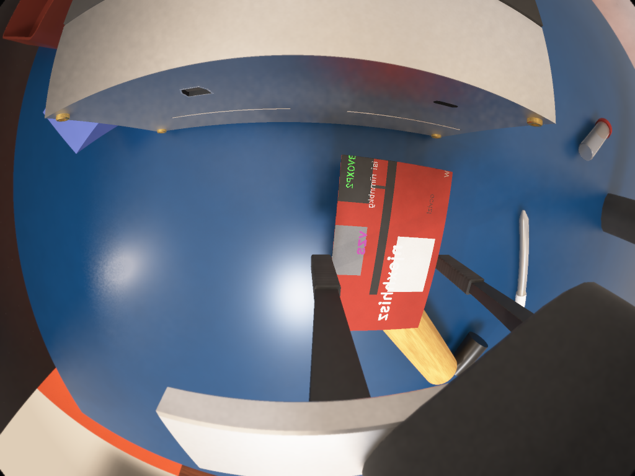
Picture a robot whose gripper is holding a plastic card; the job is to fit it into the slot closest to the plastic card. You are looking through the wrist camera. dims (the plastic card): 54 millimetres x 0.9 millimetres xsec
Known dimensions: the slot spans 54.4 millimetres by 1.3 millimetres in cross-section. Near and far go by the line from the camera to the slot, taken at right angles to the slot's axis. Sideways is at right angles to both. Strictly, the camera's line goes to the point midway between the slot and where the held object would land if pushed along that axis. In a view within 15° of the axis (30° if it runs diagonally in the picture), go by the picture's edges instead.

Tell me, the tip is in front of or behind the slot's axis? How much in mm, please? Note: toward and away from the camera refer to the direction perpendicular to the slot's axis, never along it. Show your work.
Tip at (402, 162), slot at (409, 119)
Gap along the axis ≈ 19.6 mm
Pushed straight in, it lands at (404, 119)
Its miss has a component of 0.4 px away from the viewer
Scale that way ≈ 0.49 px/mm
Offset = 0.4 / 0.49 = 0.8 mm
Final answer: behind, 0.8 mm
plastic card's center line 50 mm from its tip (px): (386, 269)
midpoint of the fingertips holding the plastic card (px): (386, 261)
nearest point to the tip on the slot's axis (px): (407, 162)
